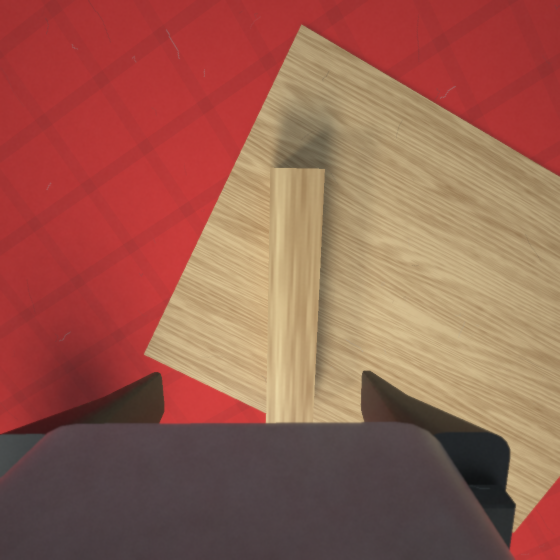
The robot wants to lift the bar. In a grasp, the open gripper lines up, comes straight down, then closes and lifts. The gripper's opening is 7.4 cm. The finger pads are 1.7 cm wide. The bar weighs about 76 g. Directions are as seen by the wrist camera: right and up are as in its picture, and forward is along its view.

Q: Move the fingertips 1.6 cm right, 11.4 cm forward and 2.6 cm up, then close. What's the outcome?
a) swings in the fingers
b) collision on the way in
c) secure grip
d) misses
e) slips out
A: c
